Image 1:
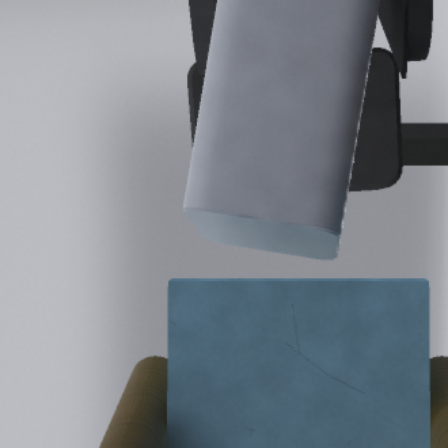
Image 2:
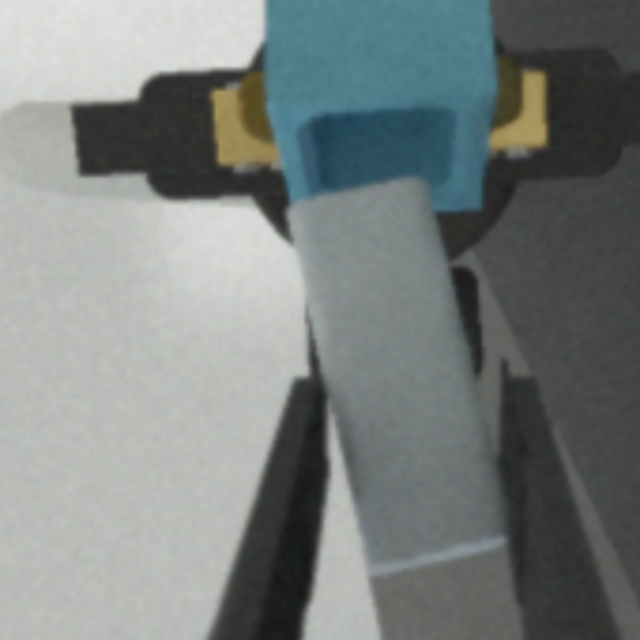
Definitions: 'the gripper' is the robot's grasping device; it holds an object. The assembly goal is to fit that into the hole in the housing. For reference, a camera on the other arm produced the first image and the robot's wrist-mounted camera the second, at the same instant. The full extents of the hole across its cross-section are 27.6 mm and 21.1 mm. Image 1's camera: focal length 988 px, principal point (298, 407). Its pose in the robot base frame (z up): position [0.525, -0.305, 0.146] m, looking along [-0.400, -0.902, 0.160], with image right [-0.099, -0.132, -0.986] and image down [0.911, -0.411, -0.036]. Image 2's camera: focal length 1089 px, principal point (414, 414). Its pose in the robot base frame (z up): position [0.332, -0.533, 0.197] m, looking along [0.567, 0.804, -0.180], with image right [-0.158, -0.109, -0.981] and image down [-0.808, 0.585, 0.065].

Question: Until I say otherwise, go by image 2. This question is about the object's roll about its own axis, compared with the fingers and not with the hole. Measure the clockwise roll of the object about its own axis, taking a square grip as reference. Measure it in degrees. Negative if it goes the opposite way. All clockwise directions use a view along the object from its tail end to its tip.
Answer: 2

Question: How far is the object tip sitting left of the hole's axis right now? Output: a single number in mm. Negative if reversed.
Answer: 4.6

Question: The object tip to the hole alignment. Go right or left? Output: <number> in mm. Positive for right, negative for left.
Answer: 4.6
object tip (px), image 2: (358, 222)
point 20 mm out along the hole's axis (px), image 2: (393, 287)

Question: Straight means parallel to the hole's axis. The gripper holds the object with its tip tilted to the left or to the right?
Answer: The tip is tilted to the left.

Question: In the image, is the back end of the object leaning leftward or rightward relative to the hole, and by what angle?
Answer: Rightward, 10°
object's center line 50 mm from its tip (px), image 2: (435, 547)
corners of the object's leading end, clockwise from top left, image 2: (284, 202), (427, 172), (421, 238), (299, 264)
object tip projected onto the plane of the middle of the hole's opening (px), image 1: (265, 300)
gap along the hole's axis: 8.8 mm
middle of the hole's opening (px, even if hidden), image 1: (298, 302)
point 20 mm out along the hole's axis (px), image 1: (298, 159)

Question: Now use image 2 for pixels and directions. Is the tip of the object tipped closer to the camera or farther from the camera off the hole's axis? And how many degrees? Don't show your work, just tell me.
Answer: closer, 3°
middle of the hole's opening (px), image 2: (385, 163)
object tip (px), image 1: (265, 237)
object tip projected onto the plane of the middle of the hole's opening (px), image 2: (355, 169)
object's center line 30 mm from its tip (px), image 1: (301, 20)

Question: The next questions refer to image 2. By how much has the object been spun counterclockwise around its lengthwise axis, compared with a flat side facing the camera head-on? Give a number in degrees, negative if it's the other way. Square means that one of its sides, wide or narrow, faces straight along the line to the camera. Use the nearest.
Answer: -3

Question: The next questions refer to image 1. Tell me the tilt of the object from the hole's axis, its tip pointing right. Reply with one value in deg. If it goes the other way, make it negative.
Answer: -9

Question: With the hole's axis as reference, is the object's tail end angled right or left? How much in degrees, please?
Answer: right, 9°
